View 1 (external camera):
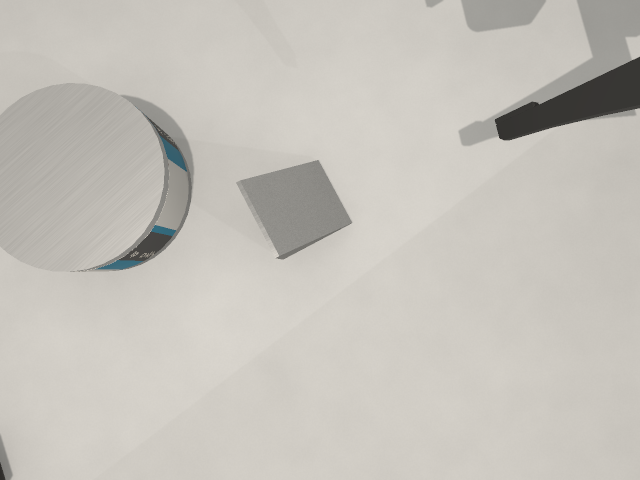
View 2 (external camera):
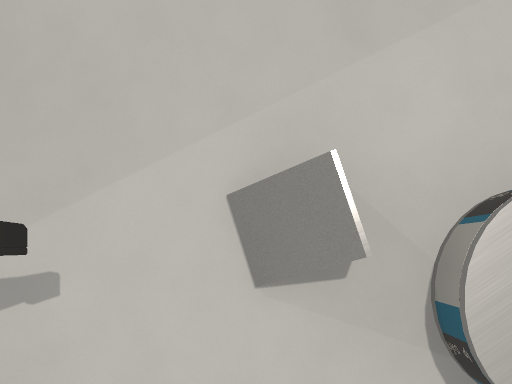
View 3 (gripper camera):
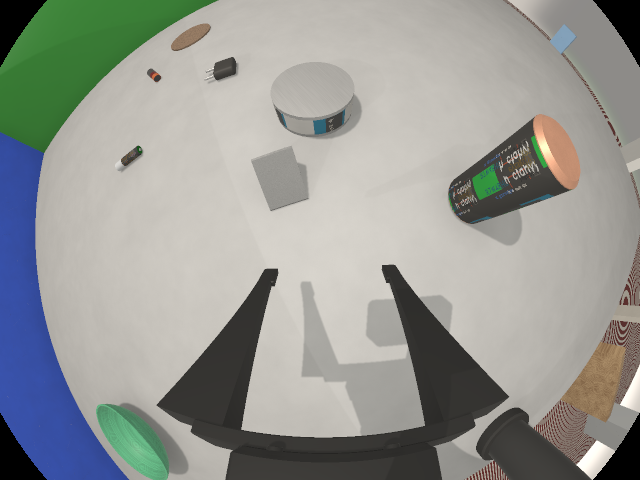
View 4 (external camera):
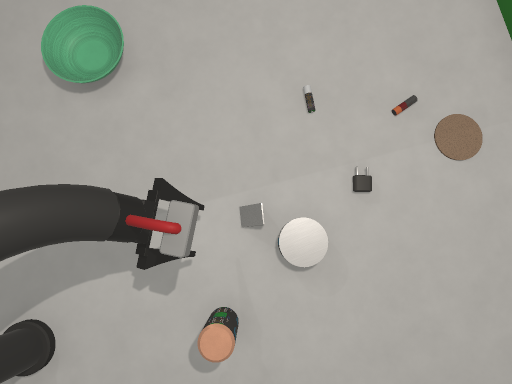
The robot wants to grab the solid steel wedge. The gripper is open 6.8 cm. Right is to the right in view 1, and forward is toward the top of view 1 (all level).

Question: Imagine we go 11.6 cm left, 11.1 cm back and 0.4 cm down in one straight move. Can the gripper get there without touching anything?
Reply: Yes
